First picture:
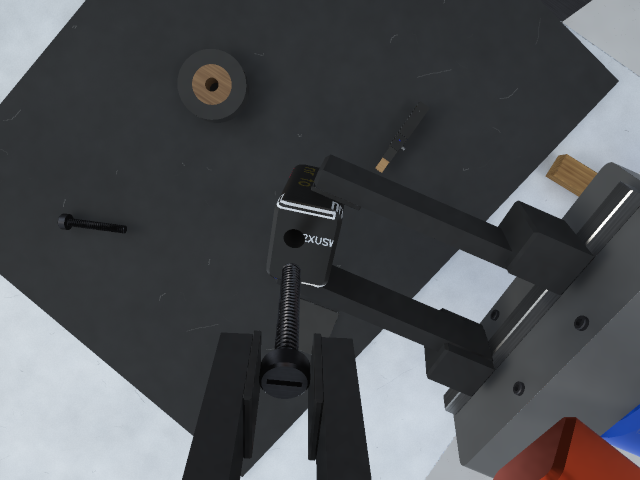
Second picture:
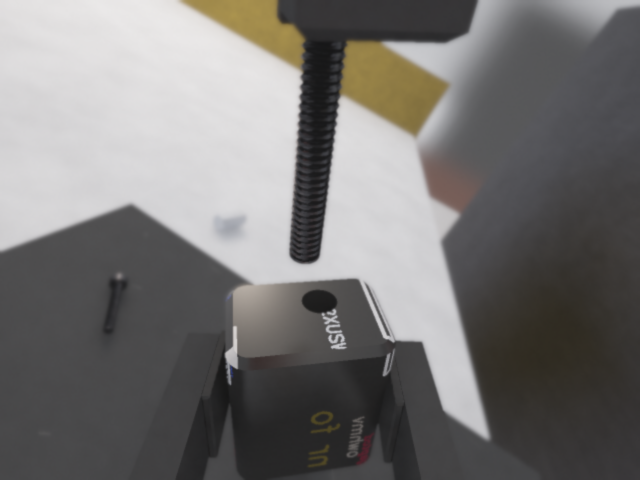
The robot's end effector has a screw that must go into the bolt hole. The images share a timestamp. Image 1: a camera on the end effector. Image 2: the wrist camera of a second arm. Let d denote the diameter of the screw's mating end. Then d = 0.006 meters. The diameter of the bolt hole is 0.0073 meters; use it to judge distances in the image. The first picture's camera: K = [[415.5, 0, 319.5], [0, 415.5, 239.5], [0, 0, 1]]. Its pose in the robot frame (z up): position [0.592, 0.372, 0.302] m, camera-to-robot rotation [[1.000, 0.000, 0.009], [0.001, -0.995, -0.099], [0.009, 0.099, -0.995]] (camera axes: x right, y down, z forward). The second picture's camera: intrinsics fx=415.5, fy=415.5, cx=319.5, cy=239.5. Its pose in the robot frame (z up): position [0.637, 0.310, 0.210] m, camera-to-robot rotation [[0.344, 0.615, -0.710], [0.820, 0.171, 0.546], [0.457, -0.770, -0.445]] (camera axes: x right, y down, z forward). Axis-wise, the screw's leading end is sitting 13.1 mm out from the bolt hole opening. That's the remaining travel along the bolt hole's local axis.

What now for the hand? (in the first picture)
Swing the screw's rear end 7° left, pivoting on its leading end. Move the screw 2.2 mm left and 3.7 mm toward the camera. Then push it straight in.
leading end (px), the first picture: (291, 270)
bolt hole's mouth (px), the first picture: (294, 238)
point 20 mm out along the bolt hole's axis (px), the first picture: (283, 271)
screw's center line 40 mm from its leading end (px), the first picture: (285, 366)
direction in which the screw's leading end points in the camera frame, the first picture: [-0.03, -0.49, 0.87]
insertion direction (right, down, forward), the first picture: [0.10, -0.48, 0.87]
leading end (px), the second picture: (304, 254)
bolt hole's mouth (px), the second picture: (319, 301)
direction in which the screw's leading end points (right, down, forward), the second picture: [-0.09, 0.76, 0.64]
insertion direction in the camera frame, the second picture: [-0.06, 0.84, 0.54]
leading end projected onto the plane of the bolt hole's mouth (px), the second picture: (301, 308)
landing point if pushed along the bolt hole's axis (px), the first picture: (297, 249)
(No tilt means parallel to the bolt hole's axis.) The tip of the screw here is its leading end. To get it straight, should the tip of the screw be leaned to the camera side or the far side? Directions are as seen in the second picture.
Lean it 7° to the camera side.
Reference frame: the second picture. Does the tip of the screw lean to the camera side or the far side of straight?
It leans to the far side, by 7°.
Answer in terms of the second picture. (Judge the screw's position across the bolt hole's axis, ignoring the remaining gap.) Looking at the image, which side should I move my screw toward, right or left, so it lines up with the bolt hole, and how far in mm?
Right, 3.4 mm
